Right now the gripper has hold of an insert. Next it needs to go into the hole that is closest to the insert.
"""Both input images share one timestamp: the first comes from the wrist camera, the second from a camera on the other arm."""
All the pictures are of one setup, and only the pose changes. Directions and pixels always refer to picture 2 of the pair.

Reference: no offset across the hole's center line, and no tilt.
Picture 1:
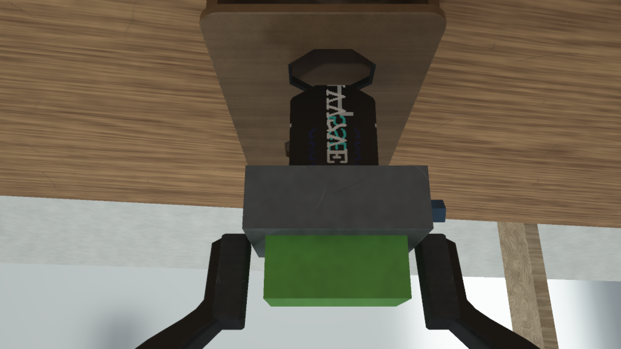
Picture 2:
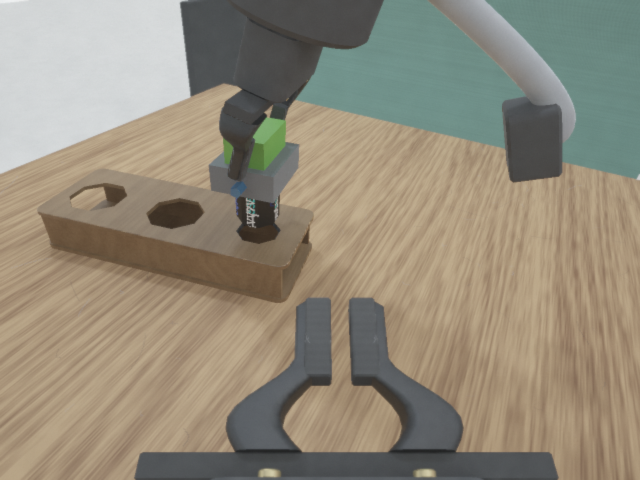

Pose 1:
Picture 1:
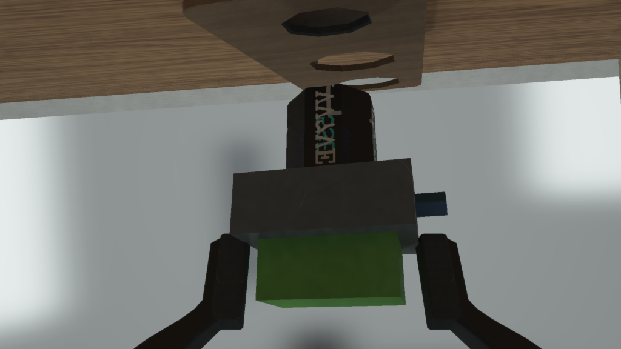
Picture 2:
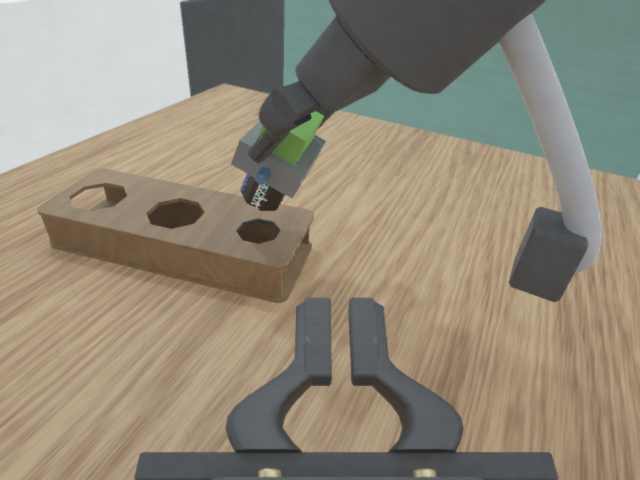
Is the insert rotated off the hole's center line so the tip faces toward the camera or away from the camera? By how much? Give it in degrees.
10° away

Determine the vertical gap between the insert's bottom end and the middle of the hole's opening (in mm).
26.0

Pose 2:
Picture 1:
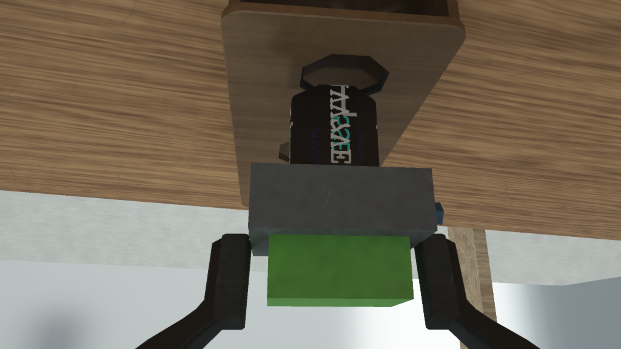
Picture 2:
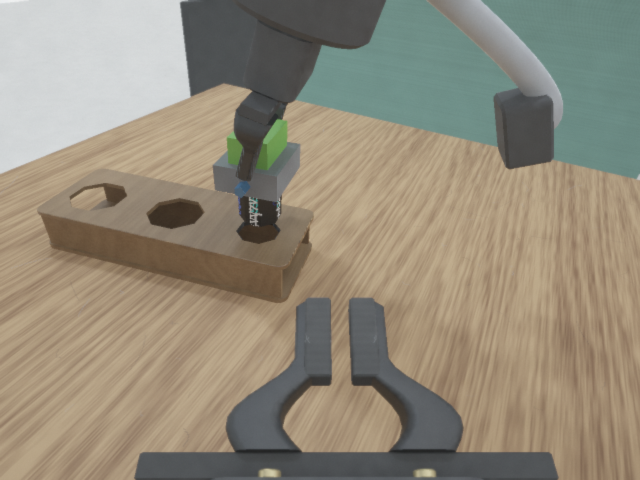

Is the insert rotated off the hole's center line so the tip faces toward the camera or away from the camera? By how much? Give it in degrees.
0°

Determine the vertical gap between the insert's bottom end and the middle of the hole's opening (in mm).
9.5

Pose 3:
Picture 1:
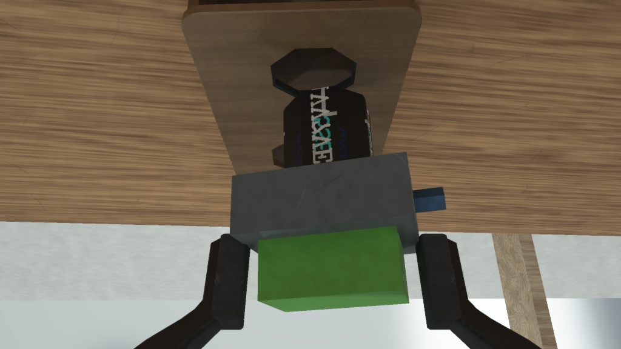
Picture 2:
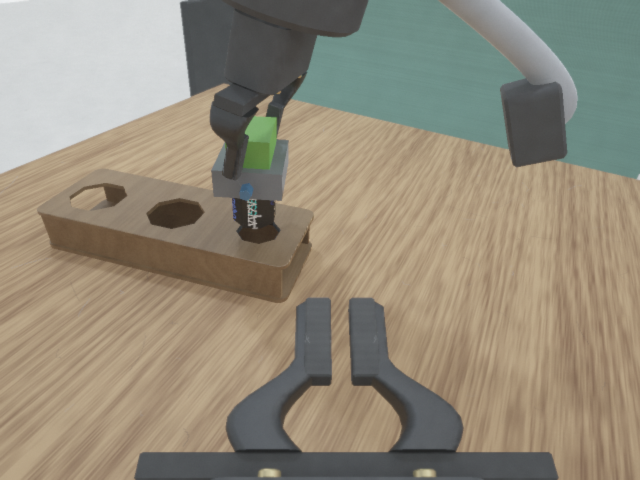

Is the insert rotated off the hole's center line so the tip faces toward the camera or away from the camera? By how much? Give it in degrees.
0°

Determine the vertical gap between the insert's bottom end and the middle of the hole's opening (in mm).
12.6
